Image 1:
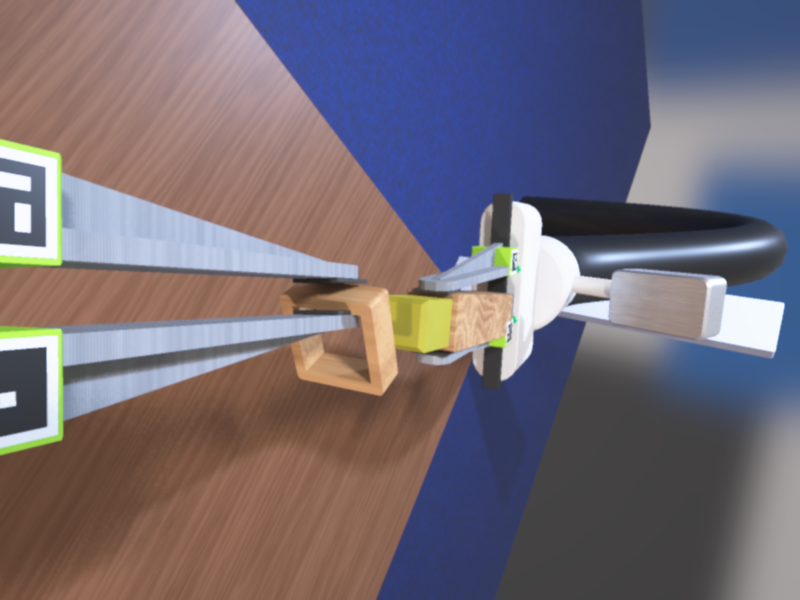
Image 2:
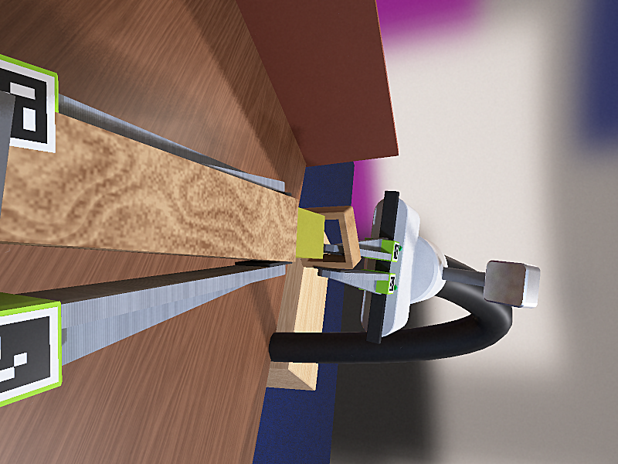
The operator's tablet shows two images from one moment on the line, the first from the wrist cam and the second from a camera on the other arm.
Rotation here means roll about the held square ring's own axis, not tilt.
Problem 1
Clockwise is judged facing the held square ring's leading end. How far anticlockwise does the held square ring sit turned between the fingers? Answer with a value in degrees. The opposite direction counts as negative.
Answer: +7
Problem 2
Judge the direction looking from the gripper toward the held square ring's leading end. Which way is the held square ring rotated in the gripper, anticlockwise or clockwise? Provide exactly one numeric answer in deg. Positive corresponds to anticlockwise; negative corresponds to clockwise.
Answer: -7
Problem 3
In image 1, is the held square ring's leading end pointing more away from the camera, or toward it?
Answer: away
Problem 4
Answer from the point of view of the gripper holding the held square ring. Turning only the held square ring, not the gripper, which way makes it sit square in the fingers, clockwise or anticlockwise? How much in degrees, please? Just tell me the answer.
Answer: 7 degrees anticlockwise
